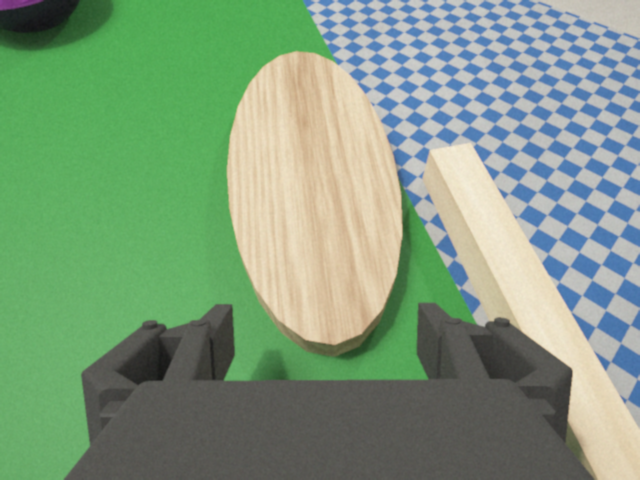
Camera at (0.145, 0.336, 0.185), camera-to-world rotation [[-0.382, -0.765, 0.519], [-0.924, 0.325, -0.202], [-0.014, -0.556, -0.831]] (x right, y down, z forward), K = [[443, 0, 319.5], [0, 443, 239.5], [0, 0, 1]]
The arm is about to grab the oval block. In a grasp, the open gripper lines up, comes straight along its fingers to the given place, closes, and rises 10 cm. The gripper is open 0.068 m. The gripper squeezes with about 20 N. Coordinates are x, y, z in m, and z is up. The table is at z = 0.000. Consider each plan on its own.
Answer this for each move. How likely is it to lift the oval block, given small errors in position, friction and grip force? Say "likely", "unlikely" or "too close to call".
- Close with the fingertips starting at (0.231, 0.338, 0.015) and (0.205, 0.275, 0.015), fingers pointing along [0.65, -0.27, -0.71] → unlikely
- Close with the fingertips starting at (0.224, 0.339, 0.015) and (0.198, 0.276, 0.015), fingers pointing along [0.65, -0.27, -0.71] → unlikely
